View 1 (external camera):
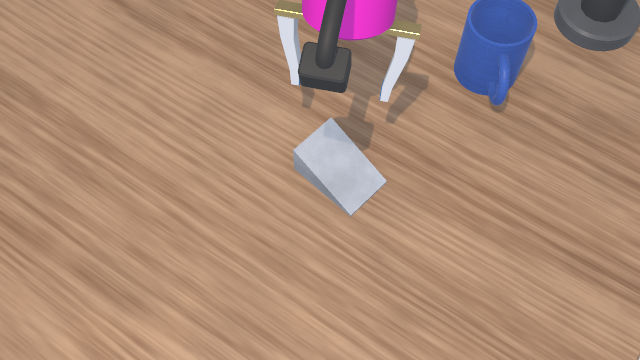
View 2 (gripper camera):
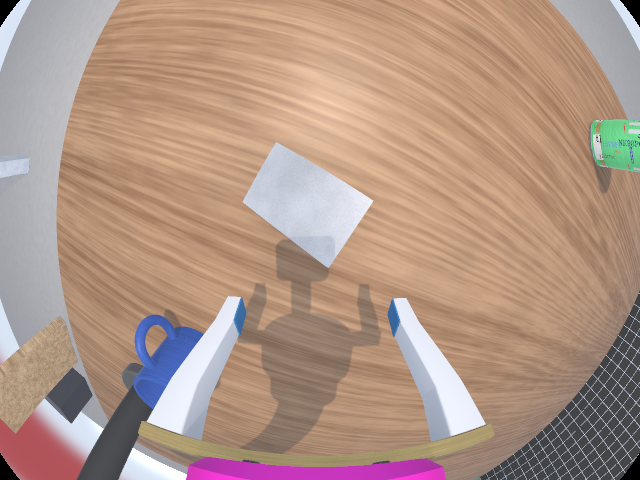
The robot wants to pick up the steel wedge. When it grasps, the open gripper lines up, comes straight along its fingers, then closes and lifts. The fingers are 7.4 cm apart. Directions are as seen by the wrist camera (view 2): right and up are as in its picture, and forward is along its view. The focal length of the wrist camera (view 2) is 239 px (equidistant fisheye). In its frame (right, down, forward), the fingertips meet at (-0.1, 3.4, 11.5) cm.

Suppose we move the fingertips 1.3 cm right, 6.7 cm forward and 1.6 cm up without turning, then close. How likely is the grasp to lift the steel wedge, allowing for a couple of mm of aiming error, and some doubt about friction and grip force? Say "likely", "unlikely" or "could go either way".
unlikely

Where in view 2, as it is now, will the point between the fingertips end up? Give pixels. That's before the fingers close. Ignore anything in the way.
(334, 263)

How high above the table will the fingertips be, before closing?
0.9 cm
